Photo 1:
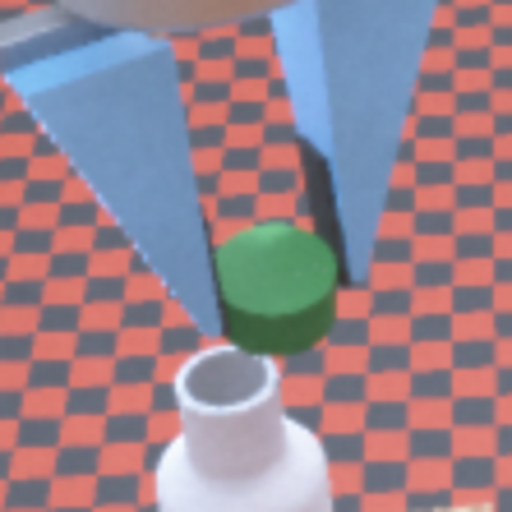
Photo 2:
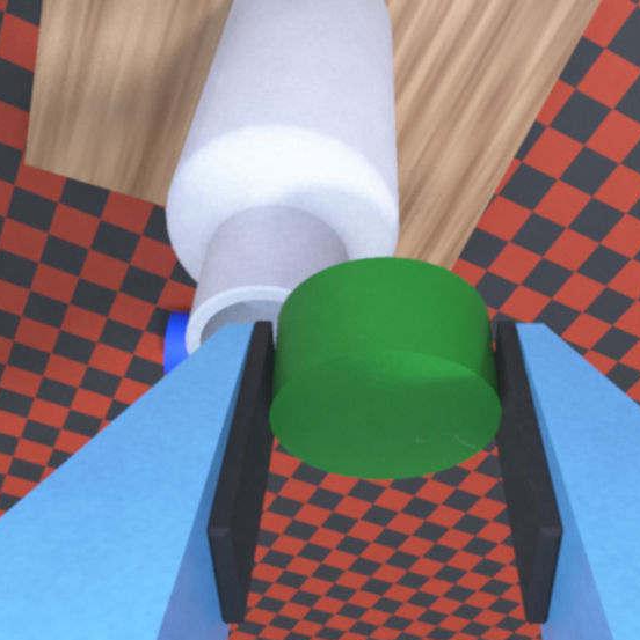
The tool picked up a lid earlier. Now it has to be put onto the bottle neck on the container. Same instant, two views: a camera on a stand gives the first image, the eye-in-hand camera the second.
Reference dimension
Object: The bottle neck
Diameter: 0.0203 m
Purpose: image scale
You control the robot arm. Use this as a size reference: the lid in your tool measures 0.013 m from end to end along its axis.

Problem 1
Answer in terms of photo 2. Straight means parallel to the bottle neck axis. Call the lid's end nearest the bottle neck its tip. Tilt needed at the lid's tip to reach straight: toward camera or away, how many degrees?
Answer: Away, 8°
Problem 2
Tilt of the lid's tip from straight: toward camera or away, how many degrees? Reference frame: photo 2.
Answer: Toward, 8°
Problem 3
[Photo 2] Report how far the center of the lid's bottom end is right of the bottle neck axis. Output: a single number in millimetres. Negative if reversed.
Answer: 14.0
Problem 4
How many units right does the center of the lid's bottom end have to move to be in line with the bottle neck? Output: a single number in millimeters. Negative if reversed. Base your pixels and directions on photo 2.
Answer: -14.0
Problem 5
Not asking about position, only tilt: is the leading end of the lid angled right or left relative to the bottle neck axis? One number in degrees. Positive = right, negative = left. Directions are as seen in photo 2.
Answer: -1
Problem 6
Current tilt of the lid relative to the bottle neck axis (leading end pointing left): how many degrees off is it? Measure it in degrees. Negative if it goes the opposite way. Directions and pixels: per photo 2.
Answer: 1
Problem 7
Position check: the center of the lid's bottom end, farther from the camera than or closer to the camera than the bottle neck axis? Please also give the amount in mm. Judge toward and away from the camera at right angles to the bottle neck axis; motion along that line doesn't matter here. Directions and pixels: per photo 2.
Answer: closer, 9.1 mm
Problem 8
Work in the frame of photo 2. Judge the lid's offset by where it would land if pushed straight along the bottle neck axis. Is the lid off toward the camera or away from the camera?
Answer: toward the camera
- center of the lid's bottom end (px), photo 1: (275, 312)
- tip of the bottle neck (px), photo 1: (226, 378)
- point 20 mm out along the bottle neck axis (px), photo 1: (214, 301)
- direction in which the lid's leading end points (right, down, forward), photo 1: [-0.06, 0.70, 0.71]
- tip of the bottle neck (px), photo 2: (266, 349)
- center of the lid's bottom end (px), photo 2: (383, 329)
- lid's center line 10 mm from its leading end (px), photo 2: (385, 400)
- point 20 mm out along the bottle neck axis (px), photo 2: (248, 476)
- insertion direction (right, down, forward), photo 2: [-0.01, -0.67, 0.74]
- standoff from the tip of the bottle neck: 4.8 mm
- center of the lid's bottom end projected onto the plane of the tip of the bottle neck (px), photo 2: (383, 302)
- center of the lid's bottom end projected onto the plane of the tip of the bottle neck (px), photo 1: (278, 330)
